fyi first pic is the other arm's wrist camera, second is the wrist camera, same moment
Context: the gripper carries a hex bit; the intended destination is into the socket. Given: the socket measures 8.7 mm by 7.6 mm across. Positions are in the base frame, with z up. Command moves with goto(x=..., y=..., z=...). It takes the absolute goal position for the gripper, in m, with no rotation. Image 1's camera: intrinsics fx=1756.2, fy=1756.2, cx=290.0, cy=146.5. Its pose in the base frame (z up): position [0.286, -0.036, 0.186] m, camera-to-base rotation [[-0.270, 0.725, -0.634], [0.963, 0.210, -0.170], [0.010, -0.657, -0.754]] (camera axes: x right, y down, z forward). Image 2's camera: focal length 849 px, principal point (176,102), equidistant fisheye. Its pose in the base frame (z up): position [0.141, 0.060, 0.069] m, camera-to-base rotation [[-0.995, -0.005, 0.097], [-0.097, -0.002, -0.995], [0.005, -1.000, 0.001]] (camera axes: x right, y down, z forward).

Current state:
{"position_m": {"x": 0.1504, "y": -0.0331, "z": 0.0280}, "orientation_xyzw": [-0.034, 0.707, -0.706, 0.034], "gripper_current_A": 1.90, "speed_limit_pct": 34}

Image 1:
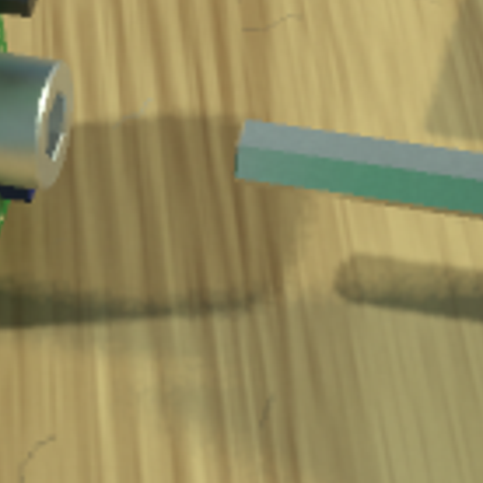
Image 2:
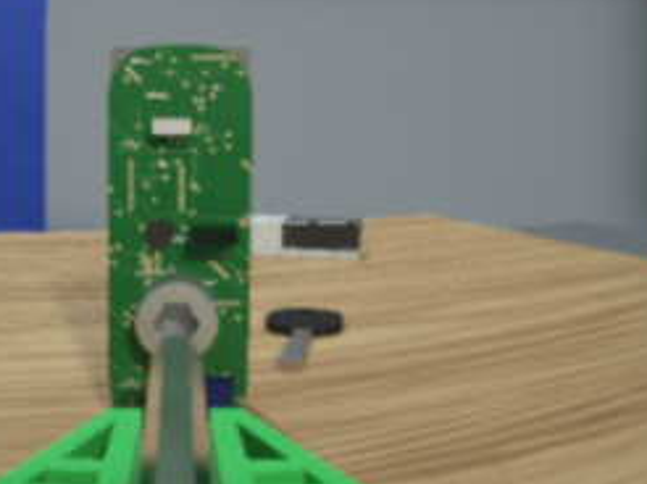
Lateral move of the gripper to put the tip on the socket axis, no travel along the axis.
goto(x=0.1504, y=-0.0331, z=0.0279)
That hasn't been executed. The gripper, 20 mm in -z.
goto(x=0.1504, y=-0.0331, z=0.0080)
